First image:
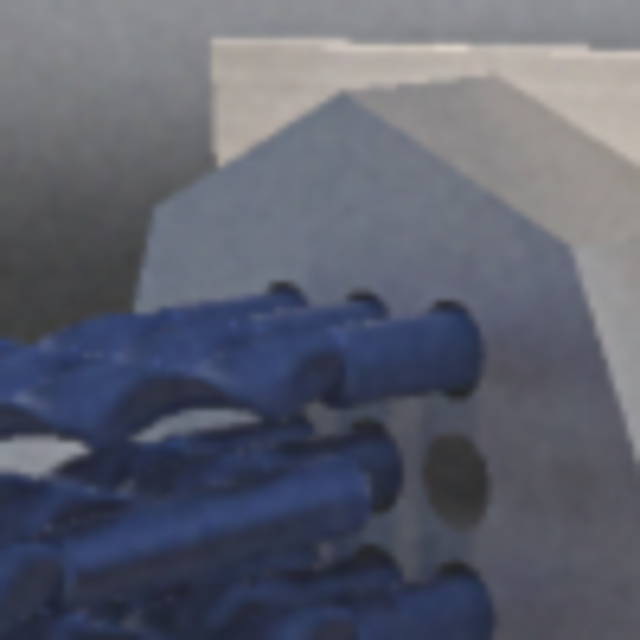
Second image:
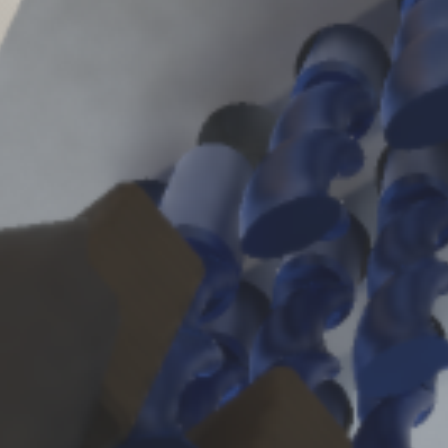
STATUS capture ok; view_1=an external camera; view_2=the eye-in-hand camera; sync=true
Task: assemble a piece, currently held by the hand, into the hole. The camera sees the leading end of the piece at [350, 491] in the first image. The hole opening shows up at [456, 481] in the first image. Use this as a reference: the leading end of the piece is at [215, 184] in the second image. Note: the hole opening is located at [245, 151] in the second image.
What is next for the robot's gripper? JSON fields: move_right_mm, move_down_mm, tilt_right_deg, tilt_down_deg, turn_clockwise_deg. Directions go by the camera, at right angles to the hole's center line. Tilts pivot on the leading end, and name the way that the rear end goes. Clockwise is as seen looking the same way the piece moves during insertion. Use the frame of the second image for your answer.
{"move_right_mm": 1.3, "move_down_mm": 0.0, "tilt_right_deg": -4, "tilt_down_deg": 2, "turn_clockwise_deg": 0}

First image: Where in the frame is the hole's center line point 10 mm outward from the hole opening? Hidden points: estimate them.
[380, 495]

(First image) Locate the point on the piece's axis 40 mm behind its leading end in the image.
[16, 583]

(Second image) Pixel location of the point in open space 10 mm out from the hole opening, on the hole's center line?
[234, 173]

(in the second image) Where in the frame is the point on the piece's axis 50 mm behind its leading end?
[172, 324]

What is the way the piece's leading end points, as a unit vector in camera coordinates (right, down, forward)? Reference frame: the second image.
[-0.11, -0.39, 0.91]

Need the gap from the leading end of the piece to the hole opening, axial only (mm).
14.4 mm

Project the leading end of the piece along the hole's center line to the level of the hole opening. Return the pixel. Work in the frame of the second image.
[233, 152]

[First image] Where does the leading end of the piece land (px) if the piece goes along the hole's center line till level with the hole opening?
[460, 471]

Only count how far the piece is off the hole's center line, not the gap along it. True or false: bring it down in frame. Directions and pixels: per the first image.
True

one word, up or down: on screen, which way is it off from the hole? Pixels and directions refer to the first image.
up

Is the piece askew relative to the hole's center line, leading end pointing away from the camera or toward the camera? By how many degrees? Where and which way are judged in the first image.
Toward, 2°

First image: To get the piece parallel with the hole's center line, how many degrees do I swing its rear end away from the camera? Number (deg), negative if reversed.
-2

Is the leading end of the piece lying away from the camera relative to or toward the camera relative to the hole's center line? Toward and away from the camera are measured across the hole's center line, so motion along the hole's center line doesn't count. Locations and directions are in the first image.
Toward

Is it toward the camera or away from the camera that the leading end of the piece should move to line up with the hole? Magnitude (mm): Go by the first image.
Away, 1.0 mm

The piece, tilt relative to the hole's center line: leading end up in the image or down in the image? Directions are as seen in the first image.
Up
